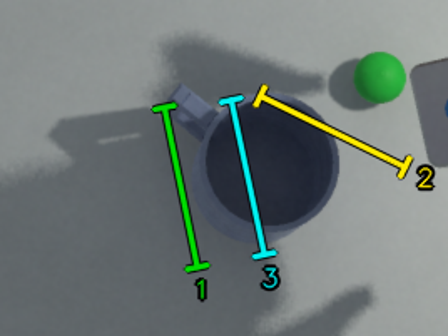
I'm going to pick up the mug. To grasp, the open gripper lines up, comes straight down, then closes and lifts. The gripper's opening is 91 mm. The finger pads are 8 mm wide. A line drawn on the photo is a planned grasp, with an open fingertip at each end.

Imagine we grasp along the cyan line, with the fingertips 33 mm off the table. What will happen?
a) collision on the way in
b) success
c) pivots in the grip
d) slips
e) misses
b
